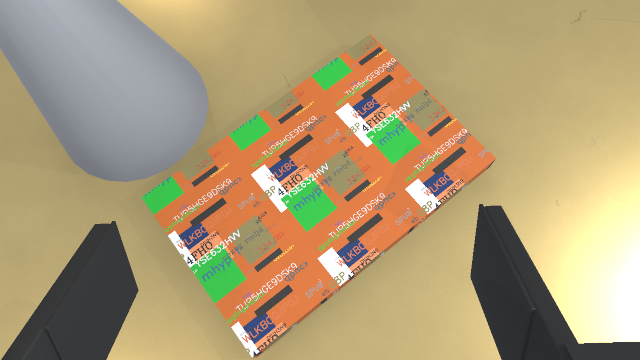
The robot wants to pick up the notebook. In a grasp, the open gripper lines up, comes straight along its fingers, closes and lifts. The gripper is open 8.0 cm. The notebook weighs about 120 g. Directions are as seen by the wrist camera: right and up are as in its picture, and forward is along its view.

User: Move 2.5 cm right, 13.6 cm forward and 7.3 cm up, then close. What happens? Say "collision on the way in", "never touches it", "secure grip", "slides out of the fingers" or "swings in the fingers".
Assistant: collision on the way in

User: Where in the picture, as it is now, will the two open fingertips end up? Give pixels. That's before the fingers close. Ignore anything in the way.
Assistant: [281, 72] and [439, 63]
